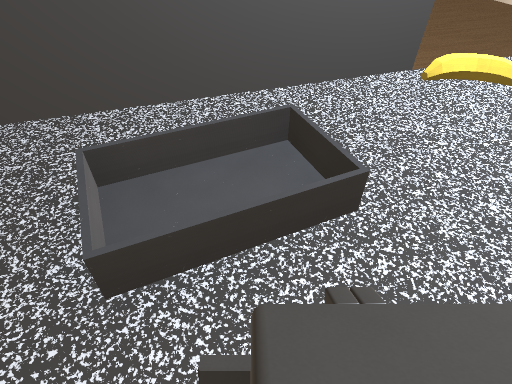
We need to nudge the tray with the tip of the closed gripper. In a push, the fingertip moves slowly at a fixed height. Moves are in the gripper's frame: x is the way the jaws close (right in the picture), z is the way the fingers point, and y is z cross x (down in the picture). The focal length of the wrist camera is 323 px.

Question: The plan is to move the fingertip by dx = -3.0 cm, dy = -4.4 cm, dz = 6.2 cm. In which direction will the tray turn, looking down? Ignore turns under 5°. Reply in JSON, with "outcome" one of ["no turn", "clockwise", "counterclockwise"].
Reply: {"outcome": "counterclockwise"}

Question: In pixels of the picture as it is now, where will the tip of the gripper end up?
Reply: [268, 183]

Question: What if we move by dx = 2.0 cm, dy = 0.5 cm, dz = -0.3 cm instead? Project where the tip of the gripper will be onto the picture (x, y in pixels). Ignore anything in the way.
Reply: [399, 318]

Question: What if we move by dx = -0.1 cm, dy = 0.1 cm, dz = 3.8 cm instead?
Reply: [325, 272]

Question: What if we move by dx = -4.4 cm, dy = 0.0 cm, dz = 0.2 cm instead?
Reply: [240, 302]

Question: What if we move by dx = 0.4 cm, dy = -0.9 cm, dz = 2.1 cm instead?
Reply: [344, 264]

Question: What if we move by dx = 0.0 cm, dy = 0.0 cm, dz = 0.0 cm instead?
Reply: [348, 303]

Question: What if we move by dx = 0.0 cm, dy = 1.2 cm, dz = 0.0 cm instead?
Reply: [347, 331]
